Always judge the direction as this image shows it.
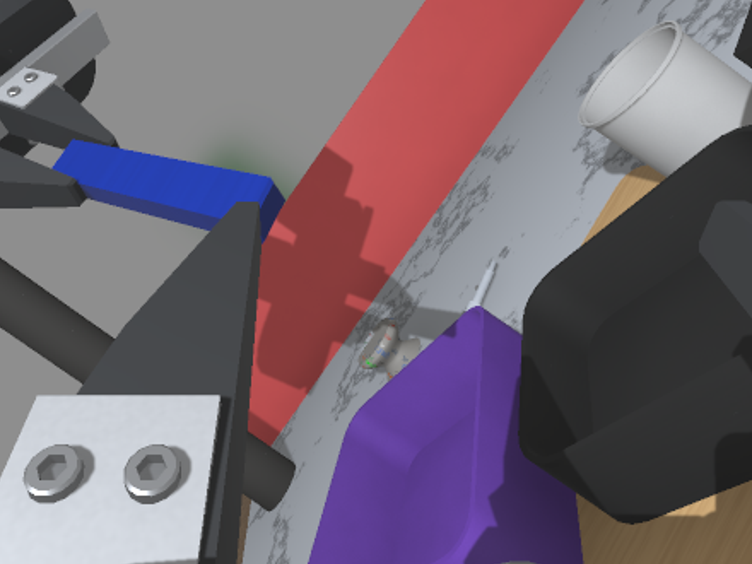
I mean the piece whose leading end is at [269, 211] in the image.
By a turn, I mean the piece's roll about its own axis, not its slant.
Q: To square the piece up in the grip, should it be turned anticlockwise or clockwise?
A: clockwise

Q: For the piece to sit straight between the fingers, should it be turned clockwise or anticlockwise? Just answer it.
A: clockwise
